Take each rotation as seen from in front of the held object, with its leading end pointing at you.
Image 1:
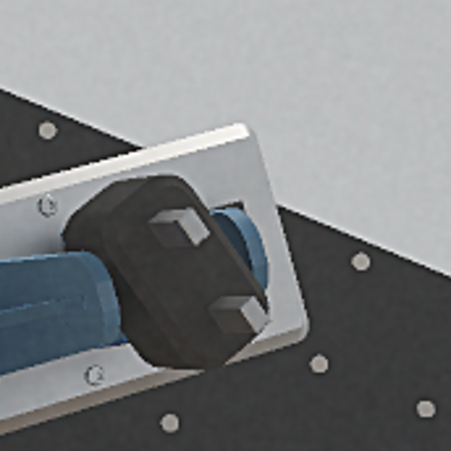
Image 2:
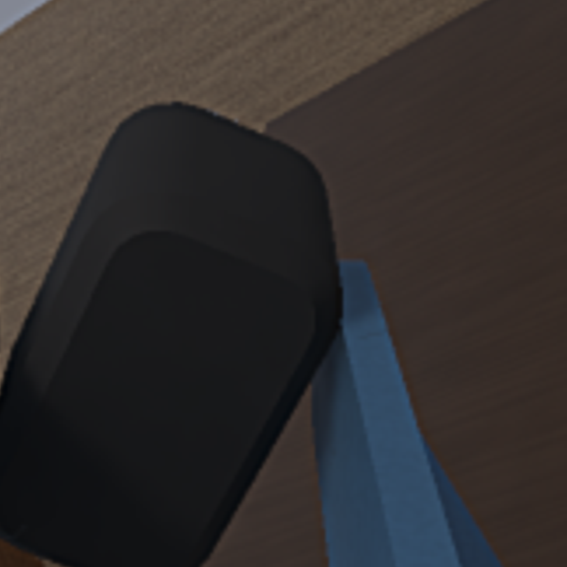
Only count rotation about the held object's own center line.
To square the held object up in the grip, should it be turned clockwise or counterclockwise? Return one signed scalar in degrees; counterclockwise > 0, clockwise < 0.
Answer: -22

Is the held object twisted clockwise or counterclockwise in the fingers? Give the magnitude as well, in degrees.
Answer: counterclockwise, 22°
